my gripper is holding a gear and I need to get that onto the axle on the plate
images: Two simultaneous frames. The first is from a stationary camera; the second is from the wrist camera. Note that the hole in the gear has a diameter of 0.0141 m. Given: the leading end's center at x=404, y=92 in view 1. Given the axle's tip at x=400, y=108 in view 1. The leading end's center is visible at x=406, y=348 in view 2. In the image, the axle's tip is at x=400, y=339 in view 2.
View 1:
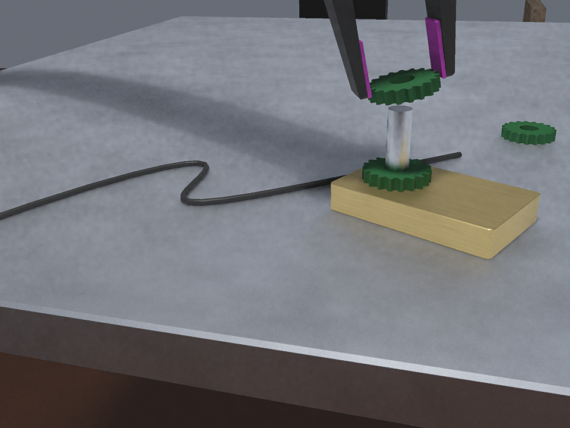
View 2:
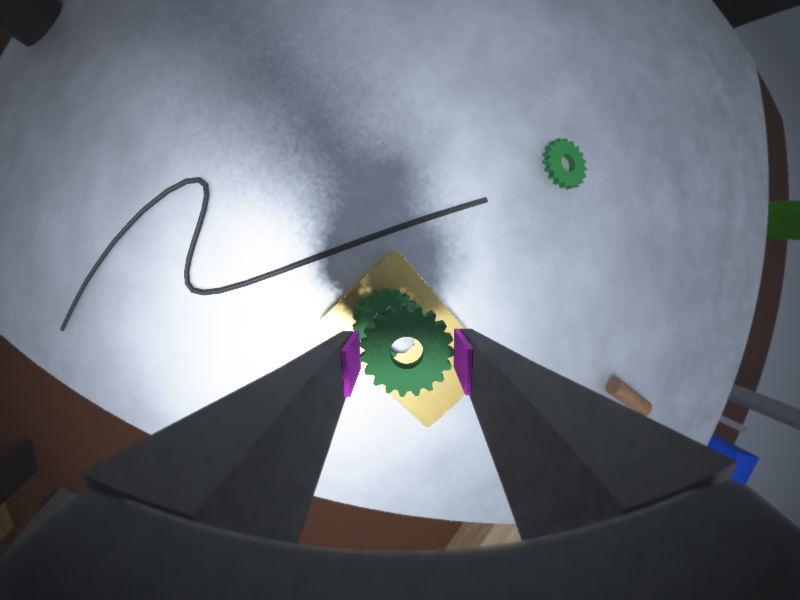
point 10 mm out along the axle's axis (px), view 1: x=401, y=90
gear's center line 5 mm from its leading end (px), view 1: x=402, y=83
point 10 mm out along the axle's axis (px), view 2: x=404, y=345
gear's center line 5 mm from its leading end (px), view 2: x=406, y=351
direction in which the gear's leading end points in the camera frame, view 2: [0.01, -0.15, 0.99]
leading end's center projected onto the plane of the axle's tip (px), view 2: x=402, y=342
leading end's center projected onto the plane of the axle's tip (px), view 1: x=403, y=109
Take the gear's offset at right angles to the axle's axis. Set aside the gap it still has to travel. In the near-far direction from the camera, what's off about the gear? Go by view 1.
It's too near the camera.
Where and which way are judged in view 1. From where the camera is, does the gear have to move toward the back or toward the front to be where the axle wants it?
back
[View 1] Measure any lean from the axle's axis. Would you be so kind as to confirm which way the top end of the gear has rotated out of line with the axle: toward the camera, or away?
Toward
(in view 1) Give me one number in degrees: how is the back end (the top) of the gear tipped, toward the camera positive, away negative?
+4°
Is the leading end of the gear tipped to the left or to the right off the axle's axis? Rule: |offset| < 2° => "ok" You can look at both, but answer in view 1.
right
